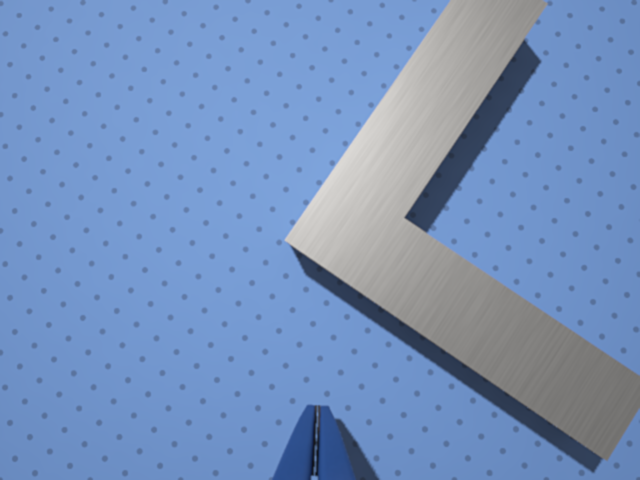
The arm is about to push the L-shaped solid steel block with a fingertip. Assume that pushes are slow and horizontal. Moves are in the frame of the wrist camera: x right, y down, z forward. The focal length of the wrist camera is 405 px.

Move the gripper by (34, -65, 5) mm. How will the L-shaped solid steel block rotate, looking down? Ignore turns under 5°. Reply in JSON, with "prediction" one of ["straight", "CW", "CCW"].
{"prediction": "CW"}

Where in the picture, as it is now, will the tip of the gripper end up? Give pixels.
(425, 207)

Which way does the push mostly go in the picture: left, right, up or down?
up

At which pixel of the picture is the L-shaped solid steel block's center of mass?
(446, 217)
